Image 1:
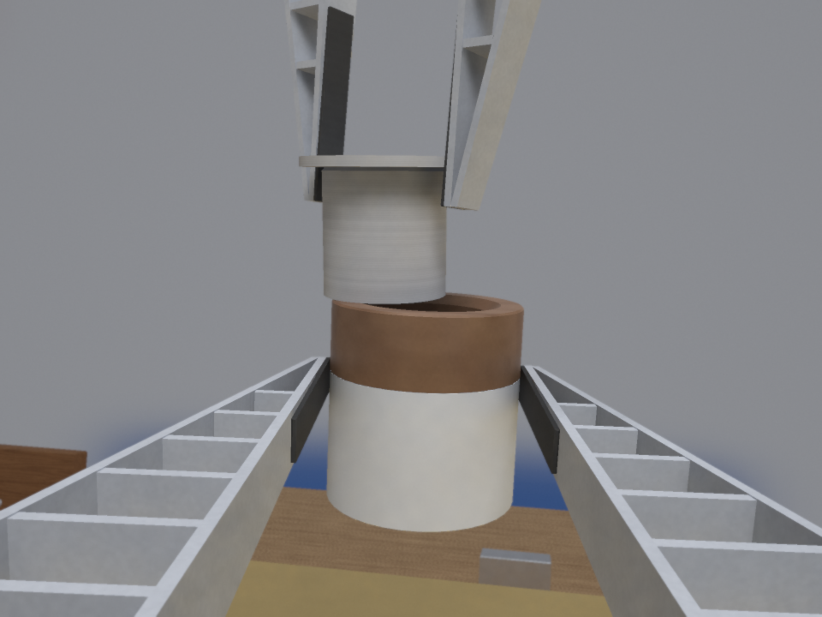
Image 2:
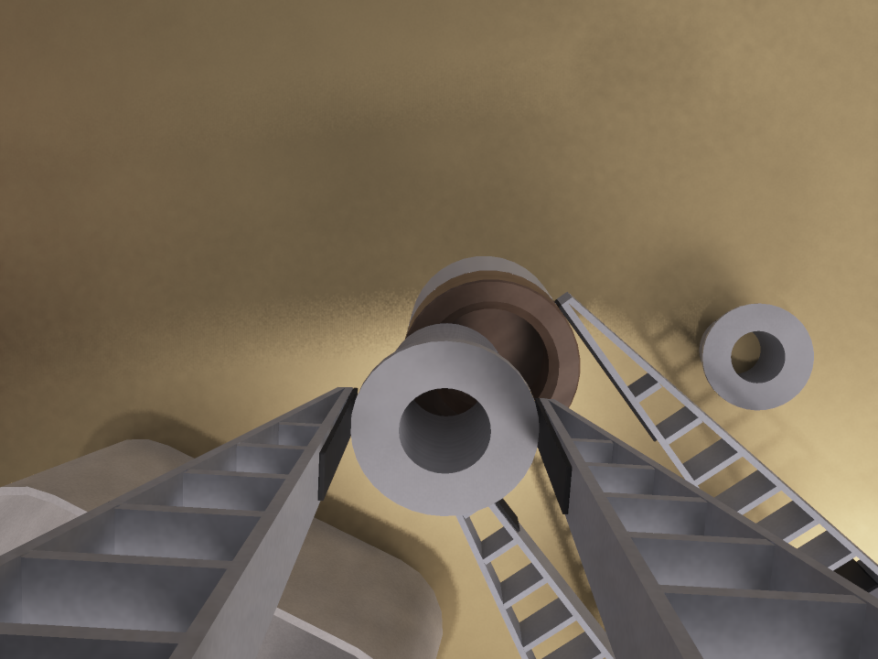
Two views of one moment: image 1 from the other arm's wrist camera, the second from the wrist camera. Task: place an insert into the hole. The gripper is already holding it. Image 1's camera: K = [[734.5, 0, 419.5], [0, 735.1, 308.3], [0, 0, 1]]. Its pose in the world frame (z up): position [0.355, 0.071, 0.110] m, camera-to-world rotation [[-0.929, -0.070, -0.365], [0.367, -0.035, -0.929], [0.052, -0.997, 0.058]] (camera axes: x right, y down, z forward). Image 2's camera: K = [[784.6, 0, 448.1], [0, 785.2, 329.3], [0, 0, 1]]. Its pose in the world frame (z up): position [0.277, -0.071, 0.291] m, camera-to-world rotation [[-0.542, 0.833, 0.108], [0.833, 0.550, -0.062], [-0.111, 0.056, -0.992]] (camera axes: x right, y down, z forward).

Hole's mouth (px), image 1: (427, 301)
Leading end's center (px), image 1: (384, 293)
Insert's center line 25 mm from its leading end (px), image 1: (384, 173)
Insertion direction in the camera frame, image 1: [-0.04, 0.99, 0.13]
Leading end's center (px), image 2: (446, 380)
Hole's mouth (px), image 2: (490, 369)
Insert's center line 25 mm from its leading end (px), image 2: (445, 424)
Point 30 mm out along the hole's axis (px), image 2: (497, 412)
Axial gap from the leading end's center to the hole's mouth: 1 mm
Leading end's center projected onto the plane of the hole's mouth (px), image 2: (446, 378)
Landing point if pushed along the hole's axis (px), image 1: (384, 297)
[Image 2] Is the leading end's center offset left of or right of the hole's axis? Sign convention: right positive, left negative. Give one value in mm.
-10
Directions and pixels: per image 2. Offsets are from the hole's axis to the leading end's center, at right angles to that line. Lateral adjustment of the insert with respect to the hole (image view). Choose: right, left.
Right
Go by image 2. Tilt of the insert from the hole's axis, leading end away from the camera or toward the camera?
Toward
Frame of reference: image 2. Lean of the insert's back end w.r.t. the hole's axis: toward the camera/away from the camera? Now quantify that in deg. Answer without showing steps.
Away, 3°
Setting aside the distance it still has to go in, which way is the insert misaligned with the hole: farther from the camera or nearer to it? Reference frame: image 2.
Farther
